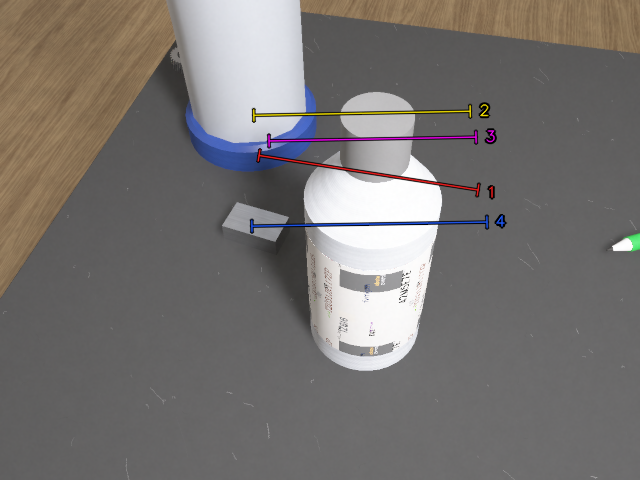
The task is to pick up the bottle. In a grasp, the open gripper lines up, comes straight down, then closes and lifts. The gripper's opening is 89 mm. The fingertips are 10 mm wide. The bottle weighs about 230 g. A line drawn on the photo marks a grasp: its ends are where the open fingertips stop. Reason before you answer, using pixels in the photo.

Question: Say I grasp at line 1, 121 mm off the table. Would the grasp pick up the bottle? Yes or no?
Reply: Open fingertips: (259, 155) and (478, 189)
Way in: clear.
The fingers overlap it by 25 mm from their tips.
Width at the pads: 28 mm
Once gripped, the pads press on it about 20° from head-on.
Weight: about 230 g
Center of mass: (368, 254), 6 mm horizontally from the middle of where it's gripped
The pads can hold that.
Answer: Yes
